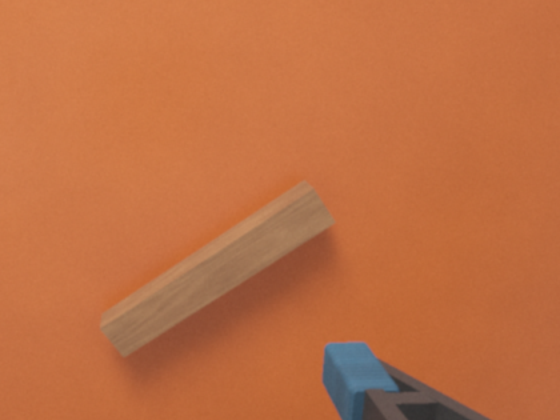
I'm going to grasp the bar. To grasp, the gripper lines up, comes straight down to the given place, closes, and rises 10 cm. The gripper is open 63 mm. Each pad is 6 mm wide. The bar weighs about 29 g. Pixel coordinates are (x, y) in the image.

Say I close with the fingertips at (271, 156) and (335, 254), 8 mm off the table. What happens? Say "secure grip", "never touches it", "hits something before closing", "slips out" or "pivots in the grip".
secure grip
